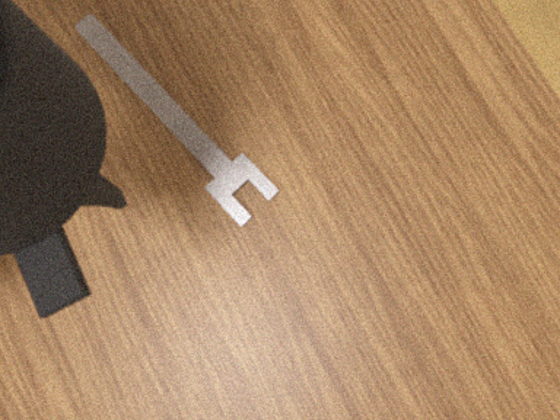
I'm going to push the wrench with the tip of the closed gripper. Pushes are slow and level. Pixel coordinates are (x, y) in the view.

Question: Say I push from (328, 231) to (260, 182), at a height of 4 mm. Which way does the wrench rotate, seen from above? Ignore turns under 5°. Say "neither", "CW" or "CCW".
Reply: neither
